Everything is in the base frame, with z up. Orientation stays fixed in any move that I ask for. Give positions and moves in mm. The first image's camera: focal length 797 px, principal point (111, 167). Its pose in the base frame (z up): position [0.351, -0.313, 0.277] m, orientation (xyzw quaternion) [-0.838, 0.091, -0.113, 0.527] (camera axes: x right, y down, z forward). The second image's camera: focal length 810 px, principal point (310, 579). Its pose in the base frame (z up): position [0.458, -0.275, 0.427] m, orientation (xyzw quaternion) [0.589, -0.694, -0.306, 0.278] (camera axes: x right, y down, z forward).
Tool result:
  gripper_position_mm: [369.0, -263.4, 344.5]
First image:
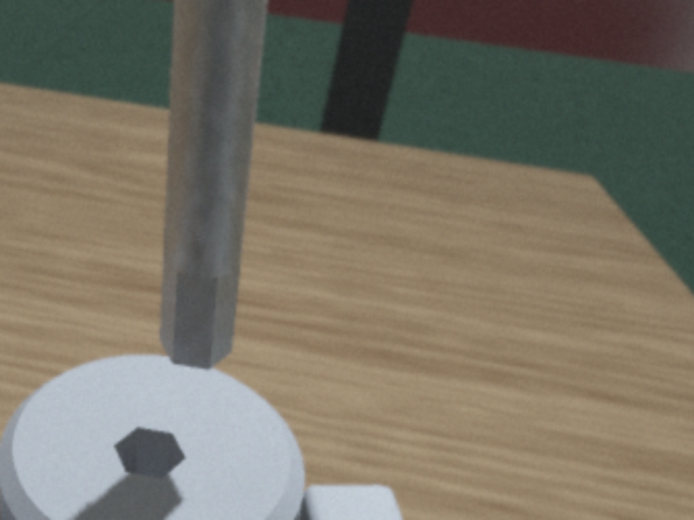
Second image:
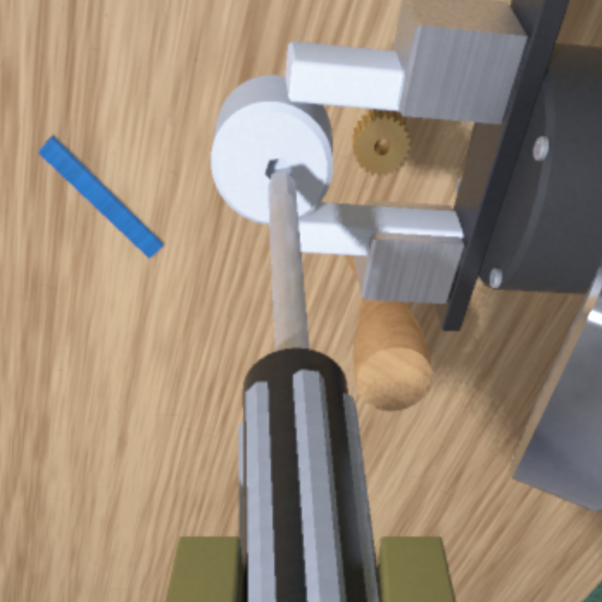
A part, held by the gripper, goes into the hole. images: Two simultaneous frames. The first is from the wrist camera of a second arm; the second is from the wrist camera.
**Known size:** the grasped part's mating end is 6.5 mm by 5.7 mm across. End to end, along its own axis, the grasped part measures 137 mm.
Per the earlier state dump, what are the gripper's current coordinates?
[369.0, -263.4, 344.5]
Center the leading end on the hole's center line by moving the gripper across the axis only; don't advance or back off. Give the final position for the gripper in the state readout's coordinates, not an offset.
[365.8, -261.8, 344.2]
